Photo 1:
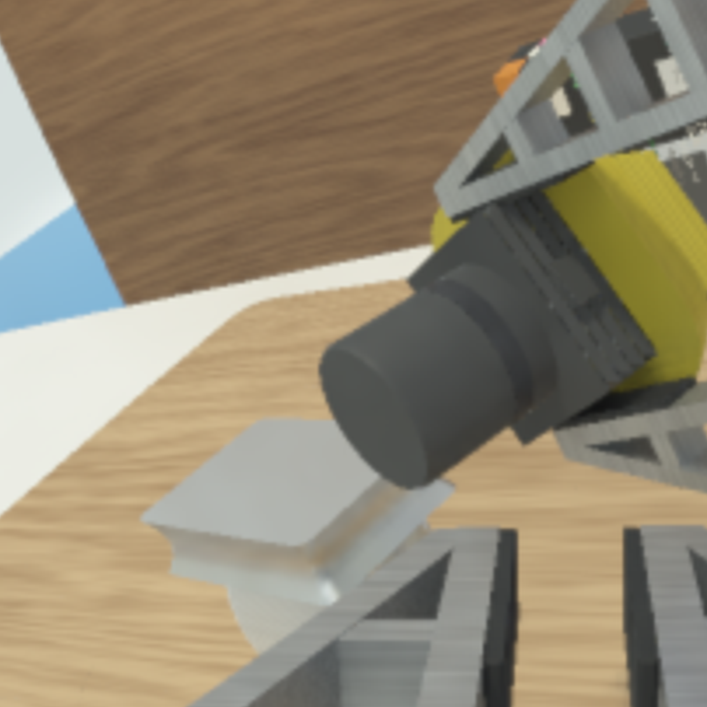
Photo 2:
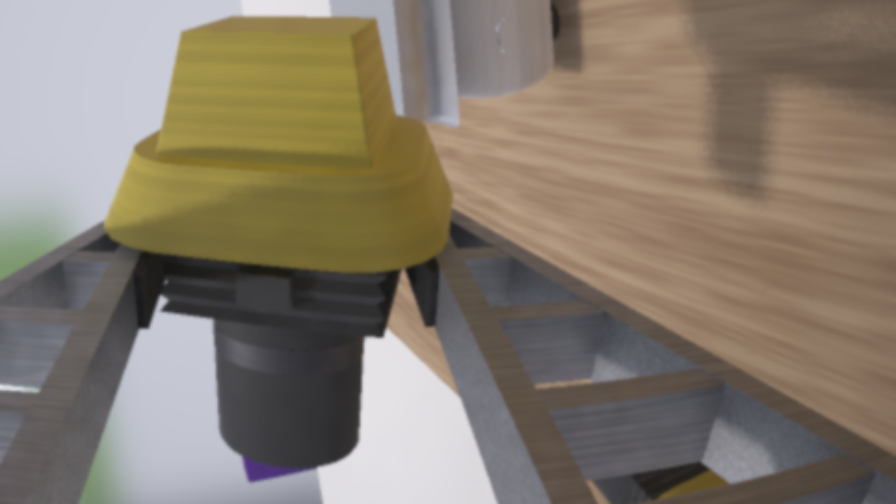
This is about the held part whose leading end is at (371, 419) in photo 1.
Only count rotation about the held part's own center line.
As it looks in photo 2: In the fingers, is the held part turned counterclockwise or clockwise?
Clockwise
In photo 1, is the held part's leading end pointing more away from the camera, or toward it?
Toward
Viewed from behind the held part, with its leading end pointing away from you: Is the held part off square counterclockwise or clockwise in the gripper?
Clockwise
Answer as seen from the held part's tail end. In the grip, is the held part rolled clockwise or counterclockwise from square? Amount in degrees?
Clockwise, 15 deg
